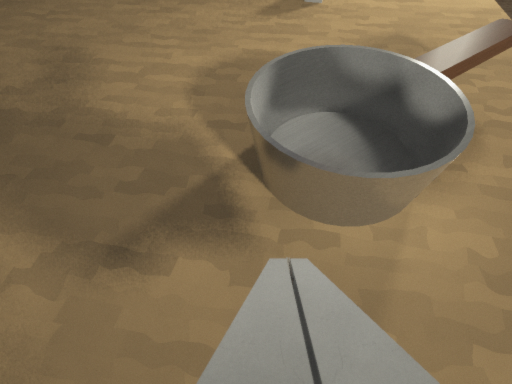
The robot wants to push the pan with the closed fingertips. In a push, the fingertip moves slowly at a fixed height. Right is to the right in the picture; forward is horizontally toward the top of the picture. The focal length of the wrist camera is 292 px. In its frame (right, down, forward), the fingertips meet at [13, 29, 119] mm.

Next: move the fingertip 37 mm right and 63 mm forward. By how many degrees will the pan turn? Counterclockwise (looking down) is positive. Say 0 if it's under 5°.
0
